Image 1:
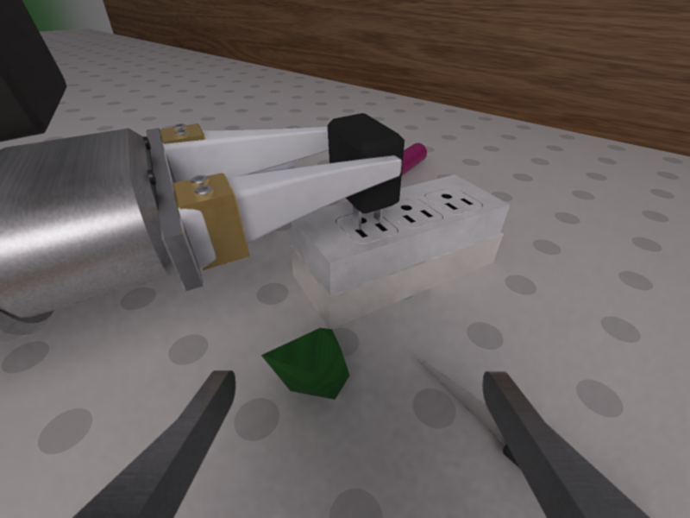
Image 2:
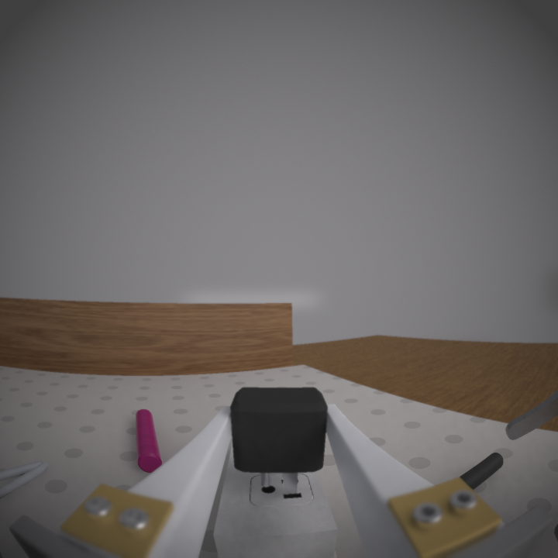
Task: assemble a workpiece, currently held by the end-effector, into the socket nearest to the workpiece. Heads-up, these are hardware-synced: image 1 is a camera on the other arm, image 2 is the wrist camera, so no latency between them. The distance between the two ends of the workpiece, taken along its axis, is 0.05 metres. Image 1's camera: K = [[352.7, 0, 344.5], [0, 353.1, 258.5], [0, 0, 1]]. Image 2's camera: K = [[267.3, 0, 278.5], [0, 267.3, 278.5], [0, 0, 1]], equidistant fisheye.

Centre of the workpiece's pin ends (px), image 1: [363, 218]
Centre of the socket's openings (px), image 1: [366, 225]
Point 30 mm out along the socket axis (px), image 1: [369, 174]
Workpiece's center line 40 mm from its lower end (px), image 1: [363, 147]
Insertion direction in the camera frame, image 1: [-0.02, 0.79, 0.61]
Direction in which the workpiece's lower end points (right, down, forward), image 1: [0.02, 0.76, 0.65]
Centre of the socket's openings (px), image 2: [280, 488]
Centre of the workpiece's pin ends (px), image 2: [278, 484]
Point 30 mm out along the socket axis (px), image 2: [279, 439]
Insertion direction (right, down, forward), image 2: [0.02, 0.99, -0.10]
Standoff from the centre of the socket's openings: 4.2 mm
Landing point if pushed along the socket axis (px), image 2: [278, 491]
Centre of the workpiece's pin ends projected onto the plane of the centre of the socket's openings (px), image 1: [362, 225]

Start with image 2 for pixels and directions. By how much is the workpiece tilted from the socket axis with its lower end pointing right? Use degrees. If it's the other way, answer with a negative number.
-1

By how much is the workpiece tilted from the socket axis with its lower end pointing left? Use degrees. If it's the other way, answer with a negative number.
1

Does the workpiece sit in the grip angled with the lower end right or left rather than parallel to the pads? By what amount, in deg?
Left, 1 deg

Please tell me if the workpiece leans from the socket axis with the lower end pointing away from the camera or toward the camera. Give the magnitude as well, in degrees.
Away, 4 deg

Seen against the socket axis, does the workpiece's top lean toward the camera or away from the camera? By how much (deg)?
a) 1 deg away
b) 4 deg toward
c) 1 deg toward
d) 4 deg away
b
